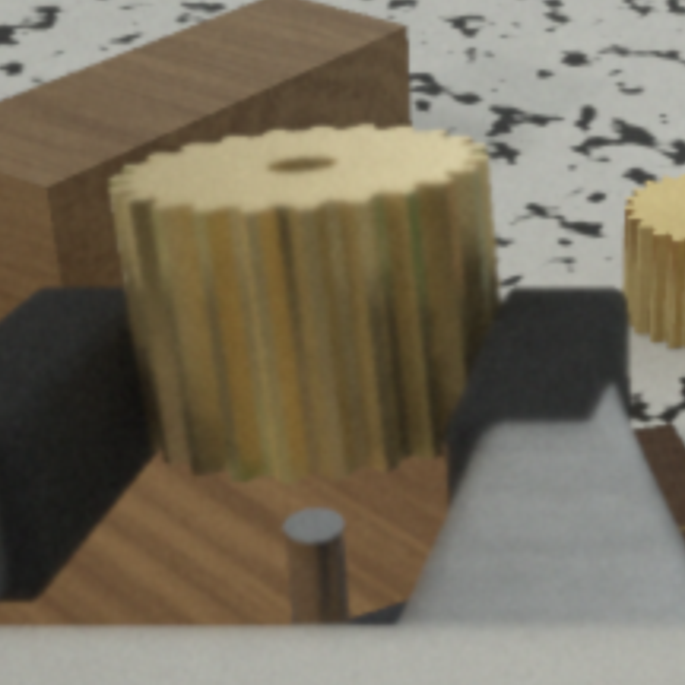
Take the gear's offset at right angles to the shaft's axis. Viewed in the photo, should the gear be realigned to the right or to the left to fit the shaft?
Left

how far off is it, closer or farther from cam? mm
closer, 6.7 mm

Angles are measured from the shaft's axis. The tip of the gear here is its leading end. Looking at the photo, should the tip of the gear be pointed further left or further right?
It should be pointed further left.

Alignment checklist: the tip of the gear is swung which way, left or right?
right

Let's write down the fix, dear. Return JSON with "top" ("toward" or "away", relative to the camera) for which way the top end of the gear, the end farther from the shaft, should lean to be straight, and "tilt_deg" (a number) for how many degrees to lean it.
{"top": "toward", "tilt_deg": 12}

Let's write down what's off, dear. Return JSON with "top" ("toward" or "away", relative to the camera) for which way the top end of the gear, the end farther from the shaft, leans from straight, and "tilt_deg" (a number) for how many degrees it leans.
{"top": "away", "tilt_deg": 12}
